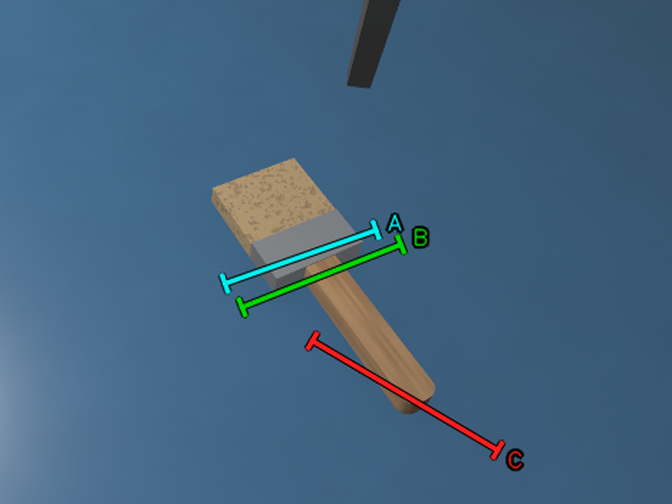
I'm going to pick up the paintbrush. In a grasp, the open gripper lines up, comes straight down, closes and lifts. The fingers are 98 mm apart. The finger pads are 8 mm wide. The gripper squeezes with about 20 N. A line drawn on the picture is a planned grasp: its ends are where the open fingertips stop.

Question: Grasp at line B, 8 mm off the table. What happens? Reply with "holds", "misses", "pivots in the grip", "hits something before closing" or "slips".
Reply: holds
